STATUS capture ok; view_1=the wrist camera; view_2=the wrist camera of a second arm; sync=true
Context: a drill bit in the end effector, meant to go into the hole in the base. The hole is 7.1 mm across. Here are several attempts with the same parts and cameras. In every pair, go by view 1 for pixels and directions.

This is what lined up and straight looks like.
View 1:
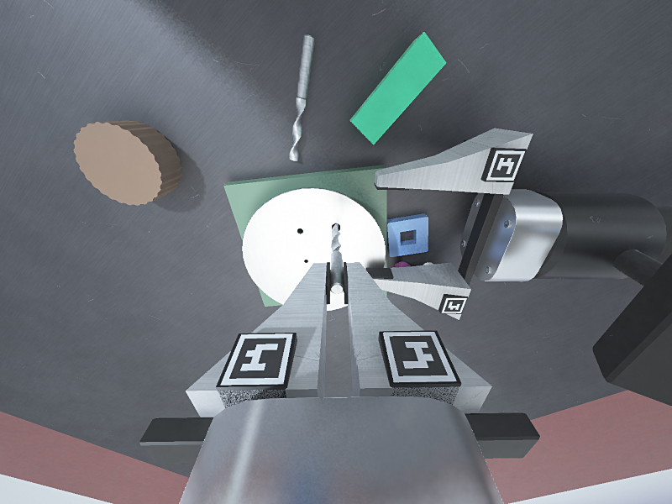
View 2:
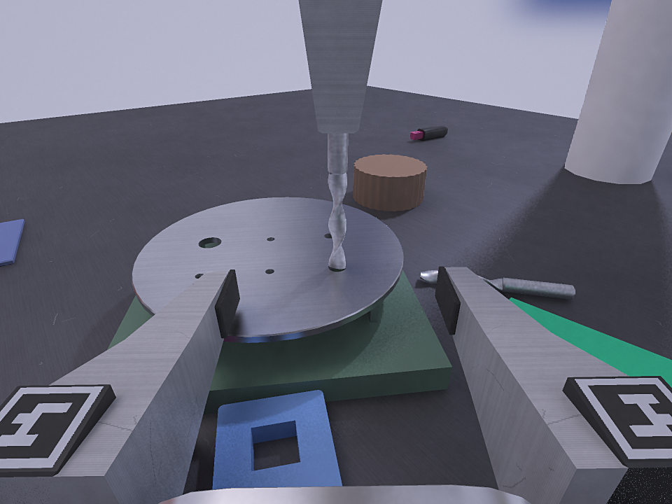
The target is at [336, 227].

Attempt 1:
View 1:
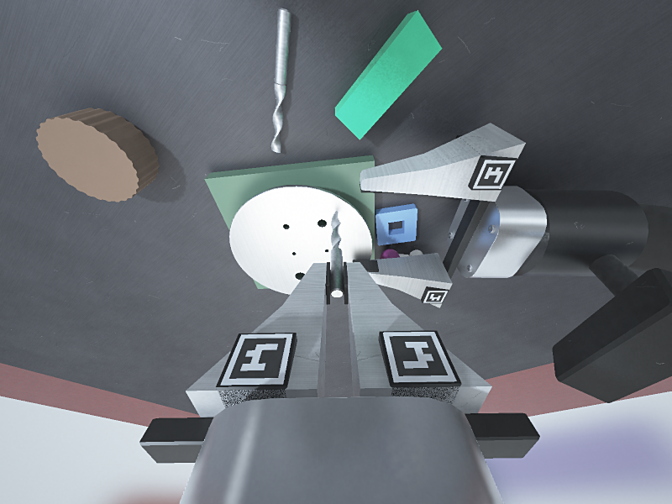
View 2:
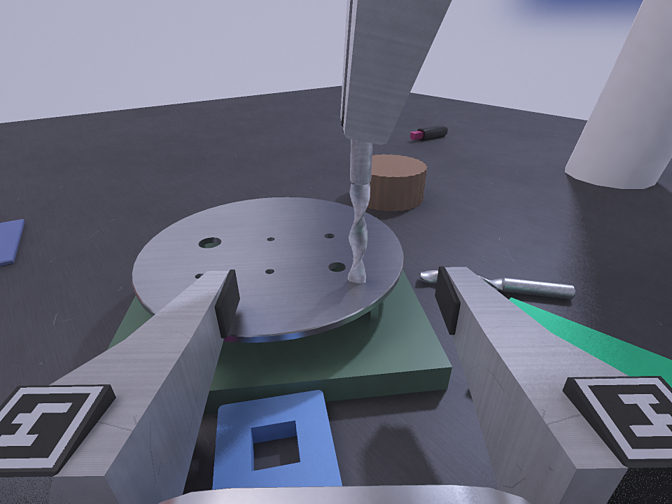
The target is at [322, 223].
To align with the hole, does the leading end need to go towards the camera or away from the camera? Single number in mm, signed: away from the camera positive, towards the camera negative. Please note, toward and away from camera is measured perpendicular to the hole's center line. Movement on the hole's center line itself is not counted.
+7.5

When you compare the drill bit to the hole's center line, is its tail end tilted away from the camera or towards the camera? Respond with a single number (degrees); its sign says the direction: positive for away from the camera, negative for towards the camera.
0.0

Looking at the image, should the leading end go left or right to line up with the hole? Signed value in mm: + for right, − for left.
-9.6

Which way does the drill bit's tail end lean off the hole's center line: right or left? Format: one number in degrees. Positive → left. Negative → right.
0.0
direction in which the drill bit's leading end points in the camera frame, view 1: [-0.01, -0.66, 0.75]
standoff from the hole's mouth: 0.2 mm

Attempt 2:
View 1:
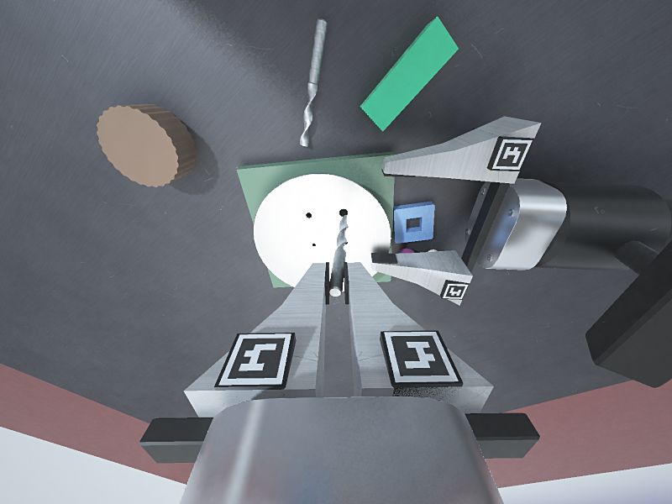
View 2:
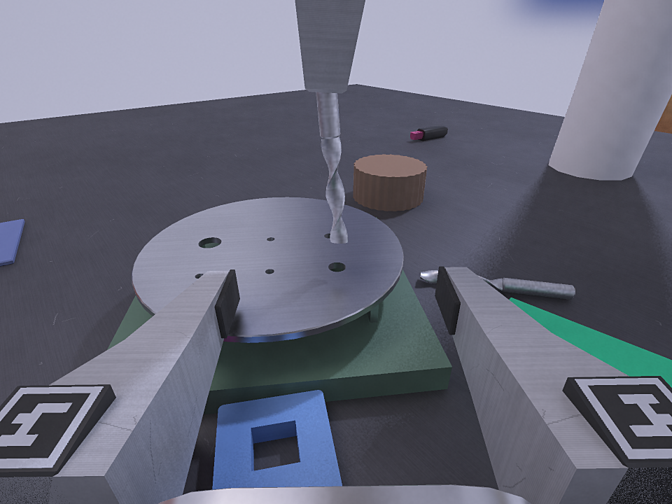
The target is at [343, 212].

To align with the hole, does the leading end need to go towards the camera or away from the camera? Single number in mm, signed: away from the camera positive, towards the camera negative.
+0.7

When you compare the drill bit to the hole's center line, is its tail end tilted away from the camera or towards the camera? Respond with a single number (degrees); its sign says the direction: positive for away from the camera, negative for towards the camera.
+4.7

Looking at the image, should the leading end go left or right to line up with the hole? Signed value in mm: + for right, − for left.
-1.0

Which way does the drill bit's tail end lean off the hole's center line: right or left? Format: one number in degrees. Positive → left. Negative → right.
+3.6
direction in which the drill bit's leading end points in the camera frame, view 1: [0.09, -0.61, 0.79]
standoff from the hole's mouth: 12.0 mm
